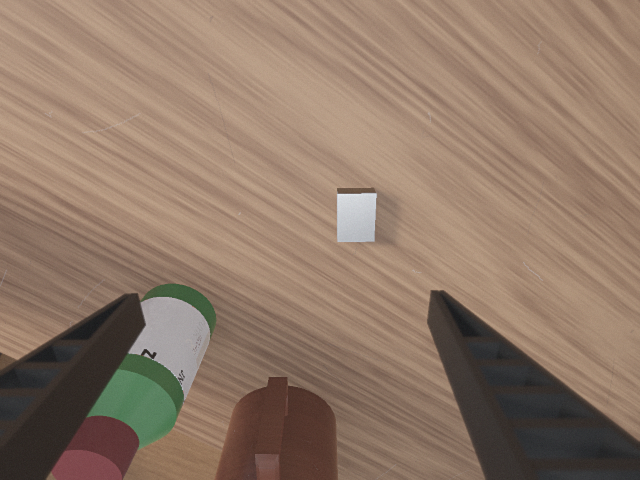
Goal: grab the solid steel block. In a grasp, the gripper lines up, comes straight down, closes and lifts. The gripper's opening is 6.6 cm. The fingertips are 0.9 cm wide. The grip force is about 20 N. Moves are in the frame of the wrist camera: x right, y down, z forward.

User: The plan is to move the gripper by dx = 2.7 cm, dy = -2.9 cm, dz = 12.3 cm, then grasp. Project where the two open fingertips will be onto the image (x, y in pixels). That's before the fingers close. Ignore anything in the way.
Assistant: (295, 217) and (414, 215)

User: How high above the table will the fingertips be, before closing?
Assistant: 0.6 cm

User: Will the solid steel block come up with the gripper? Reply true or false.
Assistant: true

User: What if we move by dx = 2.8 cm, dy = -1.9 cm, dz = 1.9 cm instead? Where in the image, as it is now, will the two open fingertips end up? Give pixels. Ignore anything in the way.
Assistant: (274, 228) and (510, 224)

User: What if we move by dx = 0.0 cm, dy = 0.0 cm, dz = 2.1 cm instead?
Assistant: (176, 295) and (407, 293)
